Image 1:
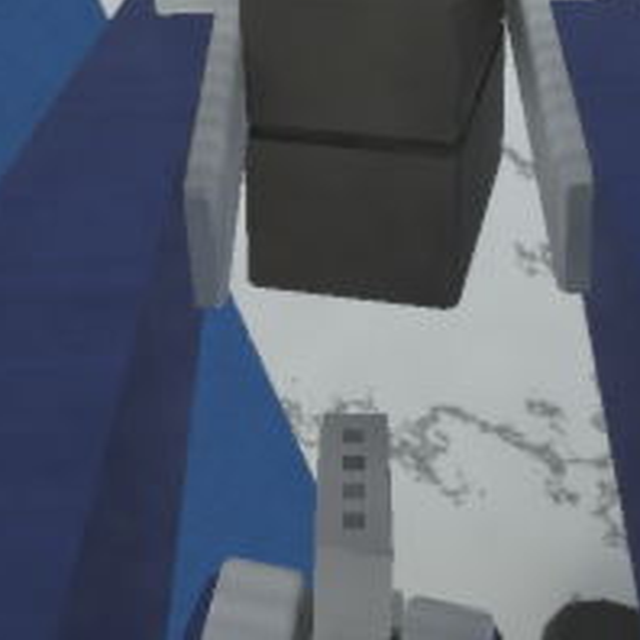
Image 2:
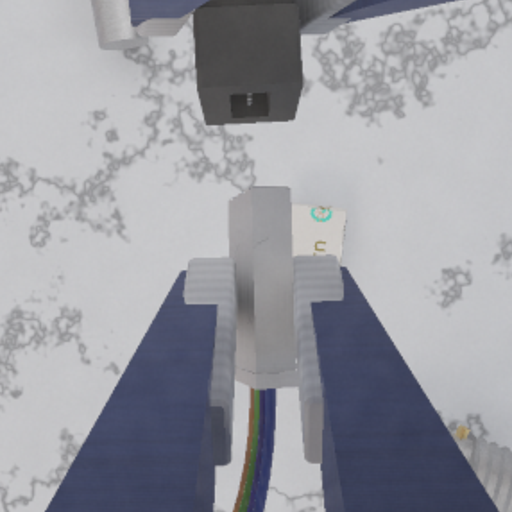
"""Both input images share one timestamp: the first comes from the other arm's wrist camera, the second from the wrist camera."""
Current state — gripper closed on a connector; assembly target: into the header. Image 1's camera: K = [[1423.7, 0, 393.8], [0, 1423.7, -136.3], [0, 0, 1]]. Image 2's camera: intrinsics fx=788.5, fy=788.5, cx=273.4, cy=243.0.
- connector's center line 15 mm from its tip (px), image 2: (260, 298)
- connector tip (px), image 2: (257, 193)
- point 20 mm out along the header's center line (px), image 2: (258, 230)
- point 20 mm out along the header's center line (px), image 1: (386, 425)
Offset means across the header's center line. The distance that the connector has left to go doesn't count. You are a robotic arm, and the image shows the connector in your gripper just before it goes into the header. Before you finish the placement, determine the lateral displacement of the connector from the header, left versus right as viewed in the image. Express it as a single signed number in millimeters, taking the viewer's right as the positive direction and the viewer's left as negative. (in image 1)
-2.6 mm
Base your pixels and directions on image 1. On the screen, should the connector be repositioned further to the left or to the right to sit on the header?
It should be repositioned further to the right.
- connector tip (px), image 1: (354, 476)
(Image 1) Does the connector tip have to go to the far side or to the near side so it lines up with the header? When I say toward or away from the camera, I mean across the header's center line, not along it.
far side
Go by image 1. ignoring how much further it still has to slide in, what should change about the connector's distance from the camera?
make it farther
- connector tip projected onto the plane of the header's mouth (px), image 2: (250, 86)
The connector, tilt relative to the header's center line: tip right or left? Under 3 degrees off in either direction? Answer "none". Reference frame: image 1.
none
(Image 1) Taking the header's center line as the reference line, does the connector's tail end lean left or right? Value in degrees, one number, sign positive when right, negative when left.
-2
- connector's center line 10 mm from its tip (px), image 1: (350, 586)
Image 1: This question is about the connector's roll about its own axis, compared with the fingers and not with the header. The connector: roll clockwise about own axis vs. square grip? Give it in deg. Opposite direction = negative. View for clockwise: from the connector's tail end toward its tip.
15
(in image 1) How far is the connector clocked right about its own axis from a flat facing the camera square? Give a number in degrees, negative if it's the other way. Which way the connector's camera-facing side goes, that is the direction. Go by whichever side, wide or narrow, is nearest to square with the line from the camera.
2
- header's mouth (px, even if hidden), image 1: (386, 210)
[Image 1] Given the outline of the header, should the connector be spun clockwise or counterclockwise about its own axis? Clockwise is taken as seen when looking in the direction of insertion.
counterclockwise
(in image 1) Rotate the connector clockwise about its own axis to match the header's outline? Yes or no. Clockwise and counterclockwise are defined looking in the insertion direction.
no
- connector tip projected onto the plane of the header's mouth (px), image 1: (352, 292)
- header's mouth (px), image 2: (250, 106)
